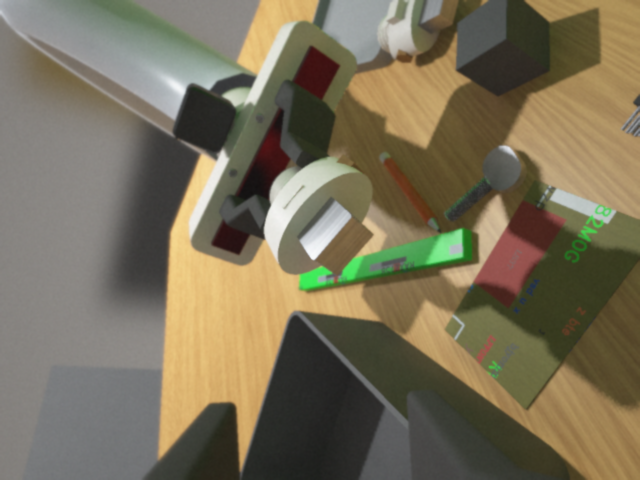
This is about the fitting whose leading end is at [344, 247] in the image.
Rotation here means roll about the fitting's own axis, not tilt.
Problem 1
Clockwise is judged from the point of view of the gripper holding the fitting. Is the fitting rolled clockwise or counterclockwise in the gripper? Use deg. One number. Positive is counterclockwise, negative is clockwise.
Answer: 13
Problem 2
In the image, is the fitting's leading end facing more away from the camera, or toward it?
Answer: Toward
